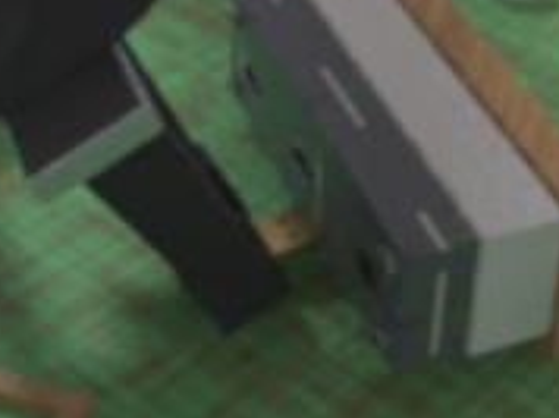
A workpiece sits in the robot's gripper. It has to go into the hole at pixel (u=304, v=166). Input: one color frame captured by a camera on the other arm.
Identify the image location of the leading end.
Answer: (311, 228)
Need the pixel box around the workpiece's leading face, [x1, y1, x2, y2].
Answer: [300, 205, 323, 251]
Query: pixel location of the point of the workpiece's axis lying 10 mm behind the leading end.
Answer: (269, 242)
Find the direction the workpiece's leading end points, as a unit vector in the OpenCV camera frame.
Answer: [0.88, -0.27, 0.39]
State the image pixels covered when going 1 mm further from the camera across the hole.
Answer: 1.3
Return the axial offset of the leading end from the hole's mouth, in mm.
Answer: 1 mm
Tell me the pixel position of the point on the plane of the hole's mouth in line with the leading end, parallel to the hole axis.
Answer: (313, 227)
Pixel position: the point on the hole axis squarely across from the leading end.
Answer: (301, 166)
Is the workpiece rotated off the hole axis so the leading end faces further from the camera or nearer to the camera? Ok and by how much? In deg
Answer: Nearer, 1°
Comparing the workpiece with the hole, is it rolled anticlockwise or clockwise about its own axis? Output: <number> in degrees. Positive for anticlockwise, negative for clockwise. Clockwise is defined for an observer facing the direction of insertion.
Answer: 2
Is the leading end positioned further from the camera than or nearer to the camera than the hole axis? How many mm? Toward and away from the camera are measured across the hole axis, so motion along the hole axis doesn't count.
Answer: Hard to tell from this view: probably between 5 mm nearer and 5 mm further. A closer look or another angle would help.
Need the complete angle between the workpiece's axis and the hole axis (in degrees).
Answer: 5°
